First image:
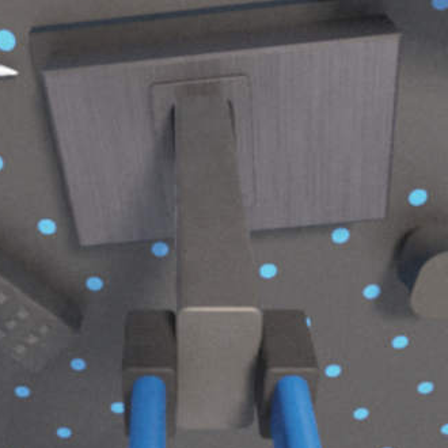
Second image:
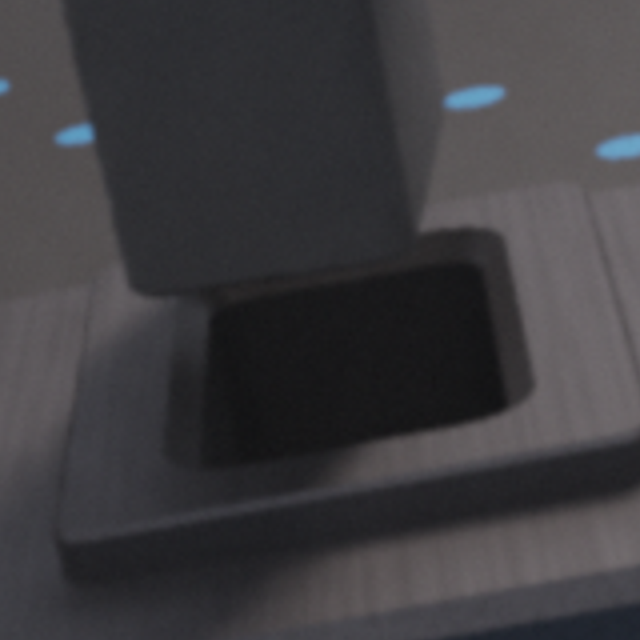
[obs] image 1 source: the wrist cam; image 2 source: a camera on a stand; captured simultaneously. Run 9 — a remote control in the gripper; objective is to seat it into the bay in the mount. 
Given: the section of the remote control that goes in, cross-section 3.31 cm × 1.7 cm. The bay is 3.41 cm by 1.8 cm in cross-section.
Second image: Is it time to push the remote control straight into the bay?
Not yet. Roll the remote control 6° counterclockwise, as seen from its rear end. Move the remote control 1.1 mm right and 6.3 mm to the near side. Then slide it straight in.
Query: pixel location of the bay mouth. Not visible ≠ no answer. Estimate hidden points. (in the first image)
[205, 150]
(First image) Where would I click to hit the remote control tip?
[200, 143]
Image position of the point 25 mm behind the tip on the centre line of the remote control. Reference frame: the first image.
[202, 176]
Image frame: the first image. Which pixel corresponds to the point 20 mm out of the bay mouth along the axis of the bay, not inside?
[207, 176]
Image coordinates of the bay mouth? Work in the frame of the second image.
[344, 338]
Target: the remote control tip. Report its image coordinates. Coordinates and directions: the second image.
[297, 196]
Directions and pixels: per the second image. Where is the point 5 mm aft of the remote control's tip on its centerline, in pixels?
[280, 115]
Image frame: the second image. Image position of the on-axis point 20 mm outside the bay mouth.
[276, 4]
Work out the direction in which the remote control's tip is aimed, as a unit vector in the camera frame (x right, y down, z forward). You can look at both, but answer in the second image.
[0.16, 0.84, 0.51]
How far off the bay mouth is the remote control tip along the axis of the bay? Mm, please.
7.2 mm
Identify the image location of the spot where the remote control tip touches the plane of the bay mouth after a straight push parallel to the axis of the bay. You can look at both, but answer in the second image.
[320, 310]
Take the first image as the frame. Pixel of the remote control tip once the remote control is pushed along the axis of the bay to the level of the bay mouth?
[199, 134]
